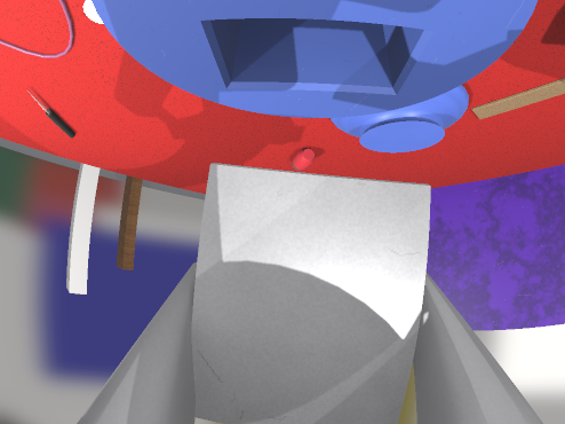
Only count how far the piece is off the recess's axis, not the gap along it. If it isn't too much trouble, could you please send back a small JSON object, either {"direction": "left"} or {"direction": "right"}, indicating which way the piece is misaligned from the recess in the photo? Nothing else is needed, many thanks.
{"direction": "right"}

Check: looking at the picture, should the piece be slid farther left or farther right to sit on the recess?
Farther left

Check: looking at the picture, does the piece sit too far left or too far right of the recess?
Too far right

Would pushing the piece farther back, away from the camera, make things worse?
Yes

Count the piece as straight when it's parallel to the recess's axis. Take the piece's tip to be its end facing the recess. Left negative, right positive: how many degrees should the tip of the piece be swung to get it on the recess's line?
-4°

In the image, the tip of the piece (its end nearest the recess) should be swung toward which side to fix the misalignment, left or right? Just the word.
left

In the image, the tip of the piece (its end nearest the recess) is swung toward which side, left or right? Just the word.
right

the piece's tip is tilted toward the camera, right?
yes

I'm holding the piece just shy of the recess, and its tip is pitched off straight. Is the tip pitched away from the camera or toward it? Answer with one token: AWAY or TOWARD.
TOWARD

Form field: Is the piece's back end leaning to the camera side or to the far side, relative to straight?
The back end leans 3° to the far side.
